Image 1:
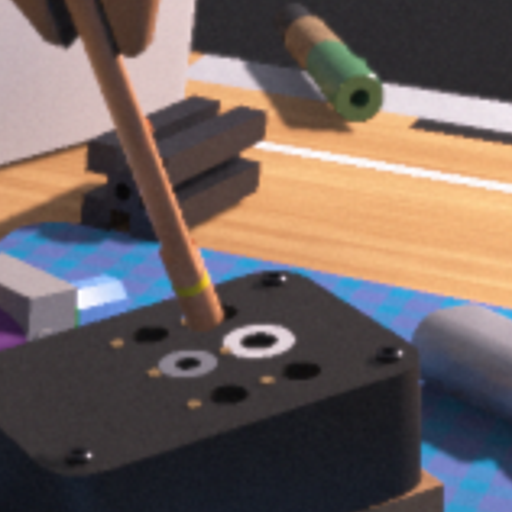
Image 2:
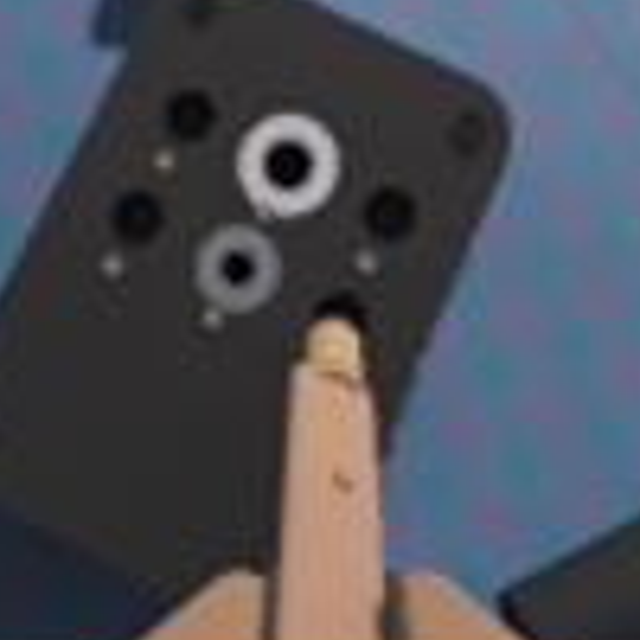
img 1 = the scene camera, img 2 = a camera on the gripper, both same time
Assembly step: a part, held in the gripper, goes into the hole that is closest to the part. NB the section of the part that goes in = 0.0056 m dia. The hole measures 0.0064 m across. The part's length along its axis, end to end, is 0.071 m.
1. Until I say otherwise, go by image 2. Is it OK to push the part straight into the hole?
No. Swing the part's back end 20.8° toward the top of the picture, pivoting on its tip. Move the part 0.8 mm to the right and 3.4 mm toward the top of the picture. Then guide it straight in.
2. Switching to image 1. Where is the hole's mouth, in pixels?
[228, 394]
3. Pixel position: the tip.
[204, 319]
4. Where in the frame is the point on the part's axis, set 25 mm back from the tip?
[158, 197]
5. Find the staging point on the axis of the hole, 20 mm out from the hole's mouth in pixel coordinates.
[219, 277]
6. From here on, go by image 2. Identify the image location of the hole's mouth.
[340, 319]
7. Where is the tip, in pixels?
[332, 347]
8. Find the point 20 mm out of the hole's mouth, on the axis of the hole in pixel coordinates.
[340, 309]
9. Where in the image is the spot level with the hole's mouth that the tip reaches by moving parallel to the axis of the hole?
[333, 351]
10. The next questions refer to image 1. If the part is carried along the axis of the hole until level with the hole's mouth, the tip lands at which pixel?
[210, 402]
